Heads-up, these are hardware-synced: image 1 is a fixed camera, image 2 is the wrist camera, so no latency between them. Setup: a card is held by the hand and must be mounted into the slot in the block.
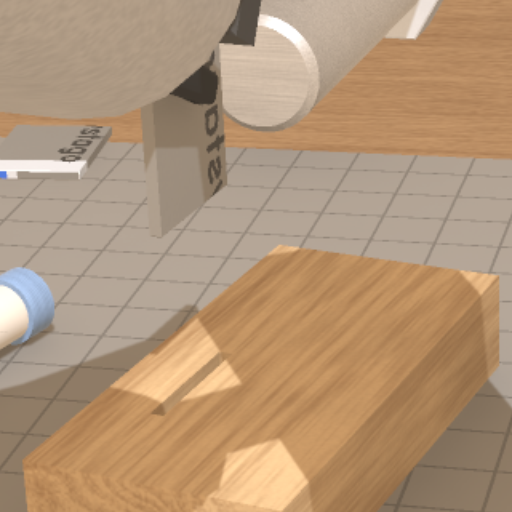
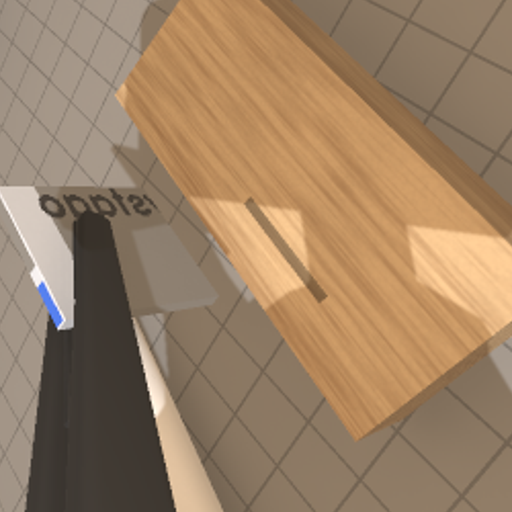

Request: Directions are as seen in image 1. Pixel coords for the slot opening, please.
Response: (192, 382)

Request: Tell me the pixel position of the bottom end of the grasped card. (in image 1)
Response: (189, 210)

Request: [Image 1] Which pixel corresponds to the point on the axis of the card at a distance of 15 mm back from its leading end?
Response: (183, 120)

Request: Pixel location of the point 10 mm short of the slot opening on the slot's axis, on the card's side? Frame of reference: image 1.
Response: (188, 327)

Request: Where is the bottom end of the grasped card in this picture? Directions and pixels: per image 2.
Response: (176, 242)

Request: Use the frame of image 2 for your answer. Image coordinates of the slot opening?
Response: (283, 247)

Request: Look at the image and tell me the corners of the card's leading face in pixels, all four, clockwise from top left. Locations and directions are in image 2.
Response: (143, 187), (219, 296), (212, 304), (137, 195)

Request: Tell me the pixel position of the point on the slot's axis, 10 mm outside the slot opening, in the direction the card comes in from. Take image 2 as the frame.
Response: (252, 250)

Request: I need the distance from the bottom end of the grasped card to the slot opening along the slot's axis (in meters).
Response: 0.0291 m

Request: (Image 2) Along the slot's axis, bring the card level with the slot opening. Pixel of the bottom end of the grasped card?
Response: (273, 235)

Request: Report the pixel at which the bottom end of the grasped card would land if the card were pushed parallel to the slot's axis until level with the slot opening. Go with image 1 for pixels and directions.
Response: (200, 375)

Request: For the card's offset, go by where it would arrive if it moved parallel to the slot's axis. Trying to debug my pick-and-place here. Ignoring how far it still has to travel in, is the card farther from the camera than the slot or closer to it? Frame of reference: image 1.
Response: Farther

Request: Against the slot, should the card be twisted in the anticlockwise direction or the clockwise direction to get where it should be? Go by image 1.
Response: clockwise

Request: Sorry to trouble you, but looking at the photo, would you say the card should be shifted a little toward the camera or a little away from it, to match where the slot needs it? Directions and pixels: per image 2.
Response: toward
